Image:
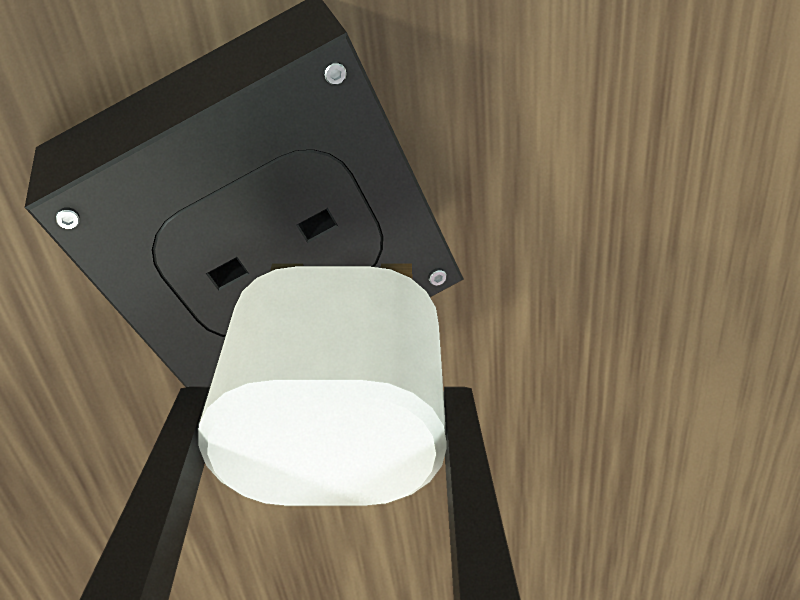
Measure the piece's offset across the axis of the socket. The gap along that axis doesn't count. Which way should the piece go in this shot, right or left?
It should go left.
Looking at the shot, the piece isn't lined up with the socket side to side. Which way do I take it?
Left
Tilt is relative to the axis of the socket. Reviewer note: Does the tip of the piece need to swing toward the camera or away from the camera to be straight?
The tip needs to swing 5° toward the camera.
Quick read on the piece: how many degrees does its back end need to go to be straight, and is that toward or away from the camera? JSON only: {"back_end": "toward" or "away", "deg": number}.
{"back_end": "away", "deg": 5}
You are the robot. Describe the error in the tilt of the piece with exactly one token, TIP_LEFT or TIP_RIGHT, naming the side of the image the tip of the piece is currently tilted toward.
TIP_RIGHT
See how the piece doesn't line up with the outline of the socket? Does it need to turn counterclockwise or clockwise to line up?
counterclockwise
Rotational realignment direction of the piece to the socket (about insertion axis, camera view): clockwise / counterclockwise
counterclockwise
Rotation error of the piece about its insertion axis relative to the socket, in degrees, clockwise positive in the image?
+24
